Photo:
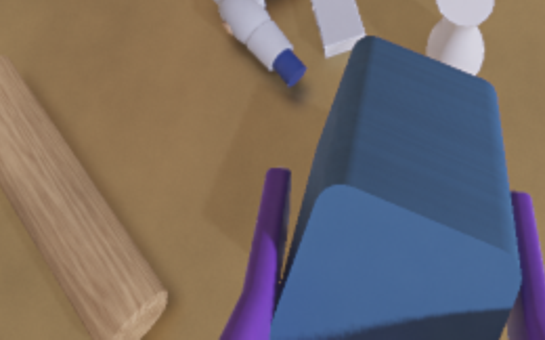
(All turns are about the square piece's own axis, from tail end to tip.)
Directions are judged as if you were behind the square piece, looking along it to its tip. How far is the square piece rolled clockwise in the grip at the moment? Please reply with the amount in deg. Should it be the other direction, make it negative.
15
